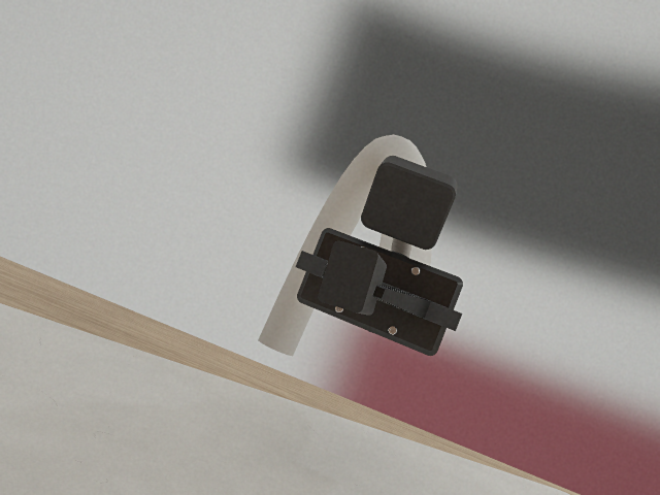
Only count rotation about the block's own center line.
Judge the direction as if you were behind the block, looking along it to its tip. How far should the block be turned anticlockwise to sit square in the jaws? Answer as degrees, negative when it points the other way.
5
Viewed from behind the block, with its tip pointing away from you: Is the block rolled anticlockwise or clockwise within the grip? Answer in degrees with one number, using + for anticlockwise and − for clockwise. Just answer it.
-5
